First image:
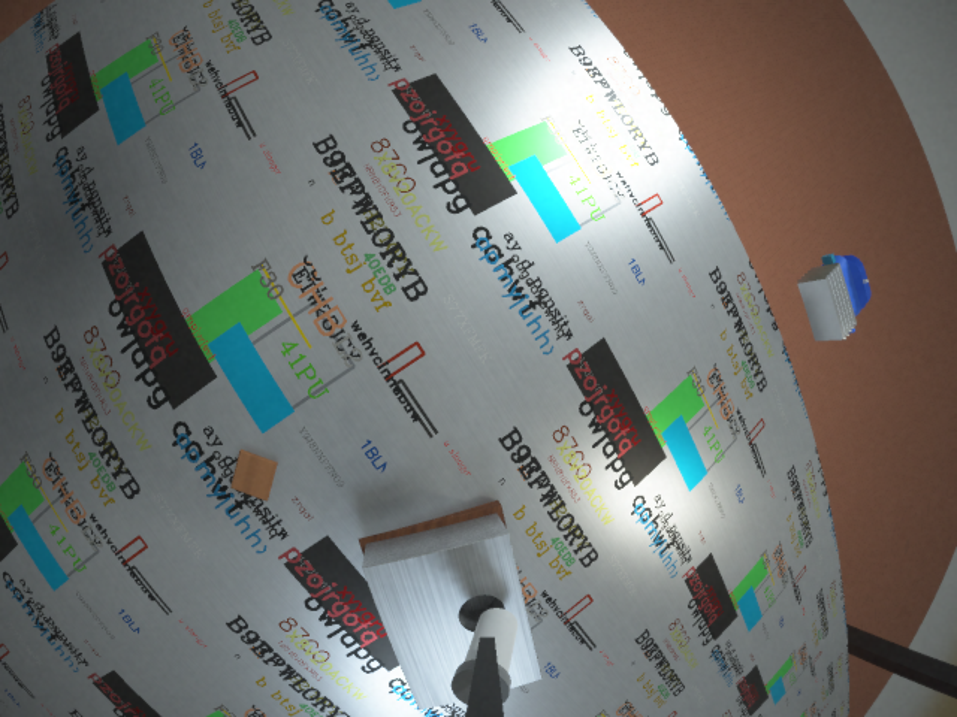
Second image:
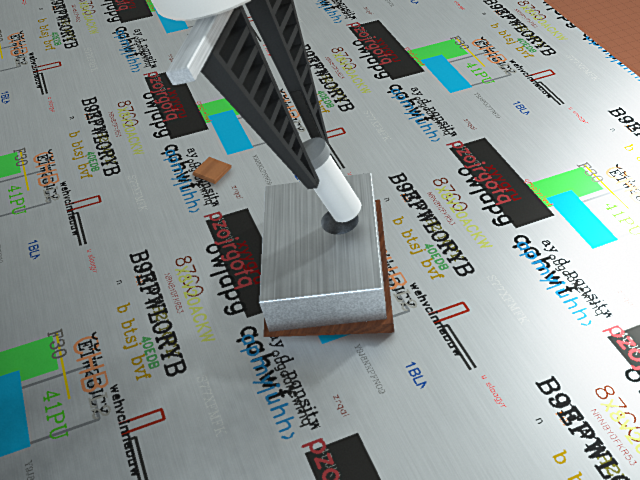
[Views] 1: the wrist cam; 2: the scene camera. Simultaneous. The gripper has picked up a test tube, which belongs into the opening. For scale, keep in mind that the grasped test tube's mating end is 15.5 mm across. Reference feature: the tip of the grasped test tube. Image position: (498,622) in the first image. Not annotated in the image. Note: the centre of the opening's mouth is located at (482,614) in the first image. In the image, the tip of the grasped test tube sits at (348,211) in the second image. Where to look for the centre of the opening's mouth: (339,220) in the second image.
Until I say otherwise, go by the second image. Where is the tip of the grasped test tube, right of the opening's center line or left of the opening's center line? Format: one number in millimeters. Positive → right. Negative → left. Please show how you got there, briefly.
Tip at (348,211), opening at (339,220)
Gap along the axis ≈ 6.9 mm
Pushed straight in, it lands at (349,221)
Its miss has a component of 9.9 px right
Scale that way ≈ 1.98 px/mm
Offset = 9.9 / 1.98 = 5.0 mm
Answer: 5.0
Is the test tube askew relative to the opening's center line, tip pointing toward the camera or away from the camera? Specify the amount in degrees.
7 degrees toward
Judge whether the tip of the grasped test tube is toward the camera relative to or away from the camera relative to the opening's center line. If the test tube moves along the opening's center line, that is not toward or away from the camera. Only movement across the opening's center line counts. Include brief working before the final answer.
The second image: tip at (348,211), opening at (339,220)
The first image: tip at (498,622), opening at (482,614)
Let g be the gap along the axis, d the offset away from the second image's camera, and s the offset to the right in the second image
s ≈ 5.0 mm
In the second image it looks 3.5 mm out along the axis: 0.71 g + 0.7 d - 0.01 s = 3.5
In the first image it looks 5.3 mm out along the axis: 0.57 g - 0.82 d - 0.04 s = 5.3
Solving: g = 6.9 mm, d = -1.9 mm
Answer: Toward
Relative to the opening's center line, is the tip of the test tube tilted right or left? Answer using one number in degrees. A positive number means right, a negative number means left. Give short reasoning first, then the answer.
Tip at (348,211)
30 mm back along its center line: (319,168)
If it were straight, that would be at (340,166)
The difference has a component of 20.6 px left
At about 2.12 px/mm, that's 20.6 / 2.12 = 9.7 mm
Its rear end leans asin(9.7 / 30) = 19° that way, so its tip points right
Answer: 19
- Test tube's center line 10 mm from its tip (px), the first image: (494,636)
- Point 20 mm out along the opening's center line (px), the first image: (491,641)
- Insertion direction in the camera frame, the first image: [-0.19, -0.01, 0.98]
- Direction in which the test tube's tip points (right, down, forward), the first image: [0.16, 0.00, 0.99]
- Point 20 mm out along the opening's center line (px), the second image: (334,191)
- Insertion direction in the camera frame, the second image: [0.15, 0.68, 0.72]
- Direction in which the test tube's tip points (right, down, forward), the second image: [0.47, 0.66, 0.59]
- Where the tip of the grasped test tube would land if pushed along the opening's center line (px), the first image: (495,613)
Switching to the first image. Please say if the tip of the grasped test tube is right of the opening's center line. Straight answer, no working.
Yes
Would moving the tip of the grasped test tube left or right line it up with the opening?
Left
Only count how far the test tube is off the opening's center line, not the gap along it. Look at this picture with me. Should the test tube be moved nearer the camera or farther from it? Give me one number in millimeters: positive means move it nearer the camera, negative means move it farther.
+1.8 mm
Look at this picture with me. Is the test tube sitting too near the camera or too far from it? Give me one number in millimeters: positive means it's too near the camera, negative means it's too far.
-1.8 mm
